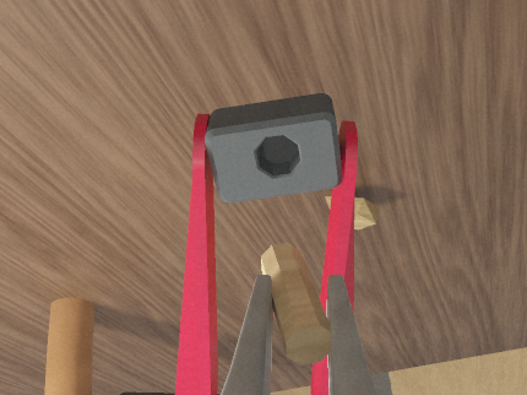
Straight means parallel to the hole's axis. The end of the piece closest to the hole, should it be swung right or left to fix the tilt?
It should be swung right.

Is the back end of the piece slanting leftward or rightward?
It slants rightward.

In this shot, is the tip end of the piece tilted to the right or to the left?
It's tilted to the left.

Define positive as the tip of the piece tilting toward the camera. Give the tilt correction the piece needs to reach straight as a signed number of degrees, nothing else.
2

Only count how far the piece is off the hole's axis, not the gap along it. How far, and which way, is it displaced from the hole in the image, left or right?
1 mm right

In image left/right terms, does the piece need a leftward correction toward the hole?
Yes

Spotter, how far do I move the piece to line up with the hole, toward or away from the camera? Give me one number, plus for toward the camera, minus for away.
+15 mm

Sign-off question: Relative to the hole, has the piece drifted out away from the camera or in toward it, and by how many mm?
Out away from the camera, 15 mm
